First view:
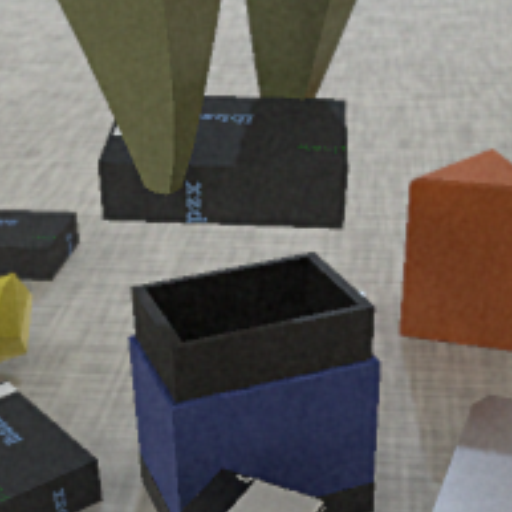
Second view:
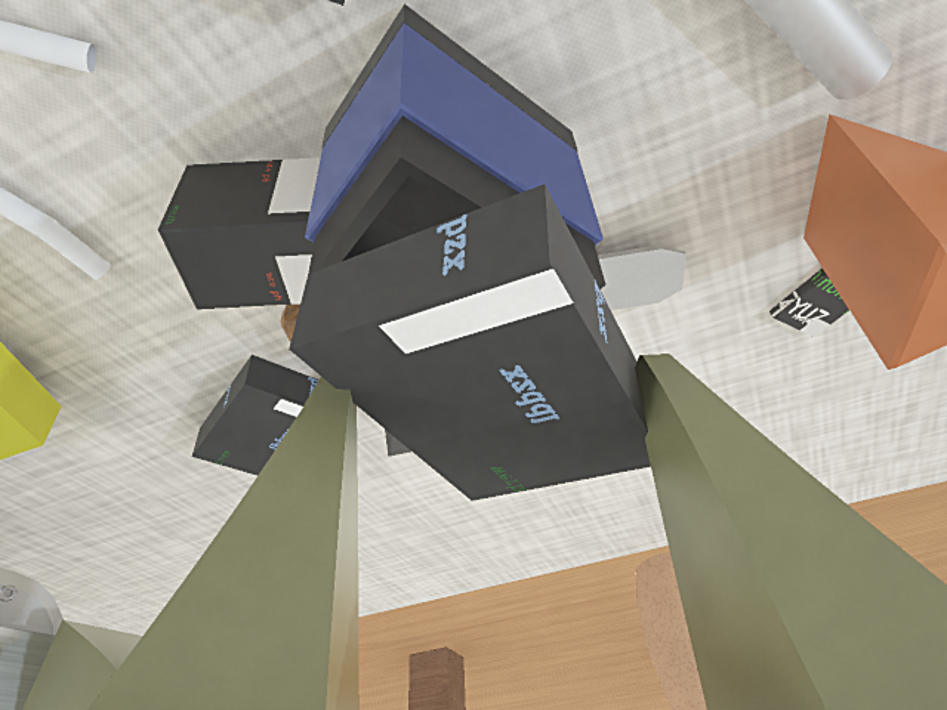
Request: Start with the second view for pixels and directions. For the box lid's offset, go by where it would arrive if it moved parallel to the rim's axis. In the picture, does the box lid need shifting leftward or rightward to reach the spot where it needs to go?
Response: It needs shifting leftward.
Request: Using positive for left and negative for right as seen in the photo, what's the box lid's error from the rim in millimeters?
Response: -6.8 mm
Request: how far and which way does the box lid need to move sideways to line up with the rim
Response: 6.8 mm left
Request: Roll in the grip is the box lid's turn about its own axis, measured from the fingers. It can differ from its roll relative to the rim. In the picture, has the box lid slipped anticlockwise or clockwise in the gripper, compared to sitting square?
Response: anticlockwise
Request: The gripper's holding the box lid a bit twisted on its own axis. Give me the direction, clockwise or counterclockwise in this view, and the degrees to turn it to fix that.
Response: Clockwise, 29°
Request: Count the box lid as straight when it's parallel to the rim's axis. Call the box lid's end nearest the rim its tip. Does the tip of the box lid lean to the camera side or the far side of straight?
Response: It leans to the camera side, by 5°.
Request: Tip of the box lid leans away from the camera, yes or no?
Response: No
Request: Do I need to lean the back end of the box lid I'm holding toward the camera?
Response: Yes.
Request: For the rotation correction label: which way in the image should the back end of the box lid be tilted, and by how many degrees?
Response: Right, 5°
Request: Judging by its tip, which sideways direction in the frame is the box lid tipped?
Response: Right
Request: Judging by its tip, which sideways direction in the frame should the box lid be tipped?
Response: Left
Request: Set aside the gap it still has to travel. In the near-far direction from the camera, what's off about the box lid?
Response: It's too near the camera.
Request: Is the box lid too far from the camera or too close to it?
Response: Too close to the camera, by 8.4 mm.
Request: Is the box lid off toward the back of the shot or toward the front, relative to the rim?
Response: Toward the front
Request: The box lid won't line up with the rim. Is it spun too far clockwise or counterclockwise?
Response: It's spun 25° too far clockwise.
